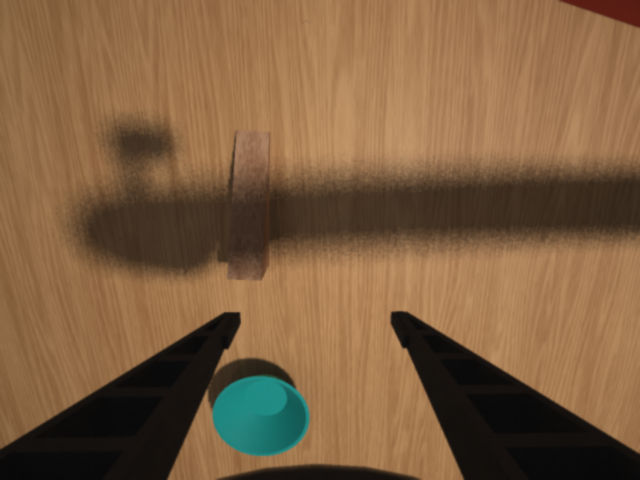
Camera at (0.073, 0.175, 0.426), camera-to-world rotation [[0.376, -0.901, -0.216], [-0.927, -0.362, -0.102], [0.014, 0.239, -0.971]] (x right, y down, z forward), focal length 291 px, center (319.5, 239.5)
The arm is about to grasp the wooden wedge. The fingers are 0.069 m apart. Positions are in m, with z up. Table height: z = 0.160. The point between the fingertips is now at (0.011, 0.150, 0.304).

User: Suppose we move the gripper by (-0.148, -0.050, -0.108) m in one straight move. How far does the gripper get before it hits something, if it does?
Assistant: All the way

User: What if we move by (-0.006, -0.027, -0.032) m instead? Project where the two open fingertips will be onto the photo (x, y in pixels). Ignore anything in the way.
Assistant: (295, 315) and (413, 314)

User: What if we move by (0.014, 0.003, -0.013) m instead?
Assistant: (251, 278) and (390, 278)

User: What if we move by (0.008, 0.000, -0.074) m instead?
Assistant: (270, 256) and (369, 255)

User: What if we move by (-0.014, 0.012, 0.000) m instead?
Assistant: (208, 333) and (355, 333)

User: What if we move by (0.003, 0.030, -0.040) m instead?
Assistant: (210, 261) and (329, 260)

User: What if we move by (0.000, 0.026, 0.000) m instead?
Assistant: (186, 298) and (339, 298)

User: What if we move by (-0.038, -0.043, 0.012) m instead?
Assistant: (296, 431) and (444, 430)

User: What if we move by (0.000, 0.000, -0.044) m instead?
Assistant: (259, 281) and (372, 281)
